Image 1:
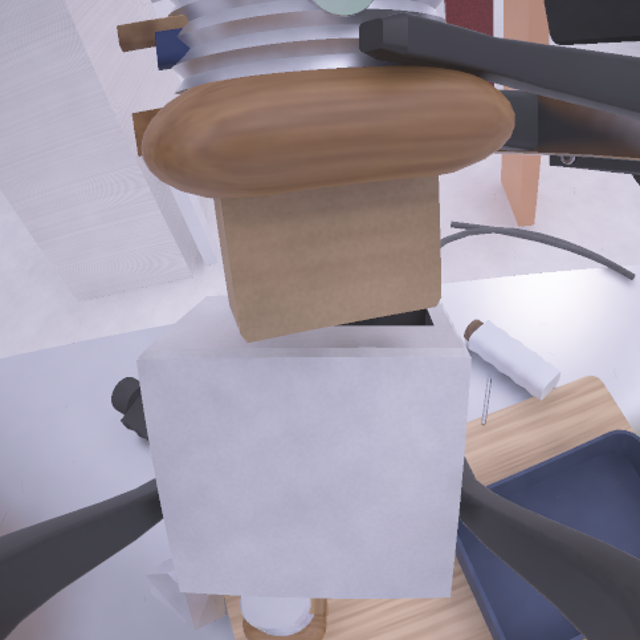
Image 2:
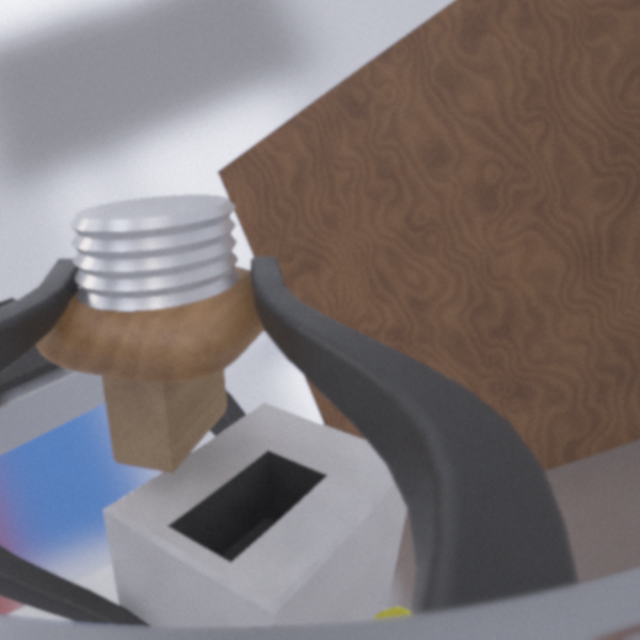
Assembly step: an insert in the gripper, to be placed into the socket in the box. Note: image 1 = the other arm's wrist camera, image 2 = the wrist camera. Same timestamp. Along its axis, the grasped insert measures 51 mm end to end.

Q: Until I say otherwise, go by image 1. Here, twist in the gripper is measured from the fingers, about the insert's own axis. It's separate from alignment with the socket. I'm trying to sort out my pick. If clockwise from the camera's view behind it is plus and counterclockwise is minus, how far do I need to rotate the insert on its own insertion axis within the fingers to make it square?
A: -21.3°
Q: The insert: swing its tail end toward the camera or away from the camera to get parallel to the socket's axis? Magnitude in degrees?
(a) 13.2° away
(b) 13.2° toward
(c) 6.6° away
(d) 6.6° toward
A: c
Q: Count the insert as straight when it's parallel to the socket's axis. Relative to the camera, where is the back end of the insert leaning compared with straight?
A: Toward the camera
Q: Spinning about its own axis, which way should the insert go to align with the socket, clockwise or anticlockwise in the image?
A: It should go clockwise.
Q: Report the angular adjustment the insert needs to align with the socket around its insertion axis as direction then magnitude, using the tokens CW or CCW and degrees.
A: CW 19.2
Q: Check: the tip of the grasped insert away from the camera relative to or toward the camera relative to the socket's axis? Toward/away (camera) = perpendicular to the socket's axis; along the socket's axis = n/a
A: toward
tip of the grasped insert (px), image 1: [333, 309]
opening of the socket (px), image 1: [344, 314]
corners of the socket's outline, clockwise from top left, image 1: [266, 306], [425, 305], [434, 326], [252, 326]
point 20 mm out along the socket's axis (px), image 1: [343, 210]
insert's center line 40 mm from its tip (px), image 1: [310, 41]
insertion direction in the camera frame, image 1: [0.00, 0.92, 0.39]
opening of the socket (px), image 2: [251, 500]
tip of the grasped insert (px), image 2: [174, 436]
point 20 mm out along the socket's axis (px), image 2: [252, 421]
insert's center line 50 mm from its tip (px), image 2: [153, 209]
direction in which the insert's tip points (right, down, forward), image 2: [0.07, 0.99, 0.13]
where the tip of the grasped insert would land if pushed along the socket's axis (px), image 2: [176, 459]
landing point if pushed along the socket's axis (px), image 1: [334, 349]
